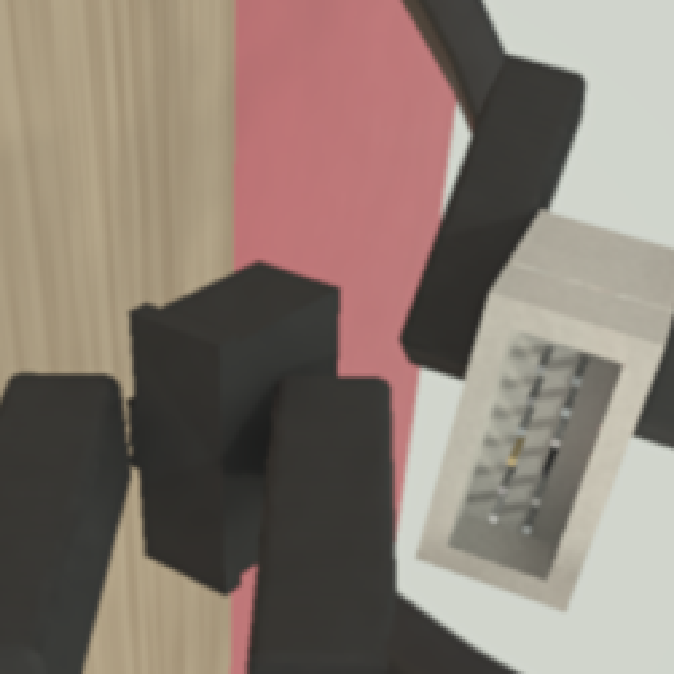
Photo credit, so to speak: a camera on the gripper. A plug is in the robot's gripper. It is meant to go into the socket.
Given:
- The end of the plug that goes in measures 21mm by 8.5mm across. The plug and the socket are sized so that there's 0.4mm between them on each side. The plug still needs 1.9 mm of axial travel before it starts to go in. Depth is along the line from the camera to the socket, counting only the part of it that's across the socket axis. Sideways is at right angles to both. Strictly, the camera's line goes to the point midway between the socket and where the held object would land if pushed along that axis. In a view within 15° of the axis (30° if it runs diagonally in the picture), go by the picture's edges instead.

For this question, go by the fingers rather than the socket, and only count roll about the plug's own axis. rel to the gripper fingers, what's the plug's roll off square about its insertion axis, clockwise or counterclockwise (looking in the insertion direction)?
clockwise

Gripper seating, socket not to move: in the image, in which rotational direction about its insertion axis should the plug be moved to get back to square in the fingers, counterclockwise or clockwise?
Counterclockwise

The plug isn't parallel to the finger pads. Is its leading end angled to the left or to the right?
right

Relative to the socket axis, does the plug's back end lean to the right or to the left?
left

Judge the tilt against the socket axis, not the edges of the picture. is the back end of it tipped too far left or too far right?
left

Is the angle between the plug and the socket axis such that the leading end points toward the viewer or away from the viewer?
toward

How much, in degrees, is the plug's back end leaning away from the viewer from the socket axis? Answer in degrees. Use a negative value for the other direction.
11

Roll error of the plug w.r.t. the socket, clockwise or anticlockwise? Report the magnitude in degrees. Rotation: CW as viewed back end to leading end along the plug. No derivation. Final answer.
anticlockwise, 9°

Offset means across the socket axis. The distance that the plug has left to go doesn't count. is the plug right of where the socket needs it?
no

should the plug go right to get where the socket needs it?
yes

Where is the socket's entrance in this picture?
[529, 460]

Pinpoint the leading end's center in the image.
[299, 386]

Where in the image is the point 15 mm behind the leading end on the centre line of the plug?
[180, 458]

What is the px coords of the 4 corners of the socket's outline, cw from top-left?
[511, 328], [624, 363], [547, 581], [446, 546]

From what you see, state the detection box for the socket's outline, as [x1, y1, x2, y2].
[446, 328, 624, 581]

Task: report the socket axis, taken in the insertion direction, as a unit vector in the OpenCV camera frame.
[0.34, -0.44, 0.83]

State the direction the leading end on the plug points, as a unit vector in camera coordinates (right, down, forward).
[0.62, -0.41, 0.67]

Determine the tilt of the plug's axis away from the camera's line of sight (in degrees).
46°

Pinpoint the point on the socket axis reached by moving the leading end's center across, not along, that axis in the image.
[525, 471]

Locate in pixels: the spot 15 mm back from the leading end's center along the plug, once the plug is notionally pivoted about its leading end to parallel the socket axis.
[233, 465]

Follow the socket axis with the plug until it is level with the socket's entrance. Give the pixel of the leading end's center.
[307, 377]
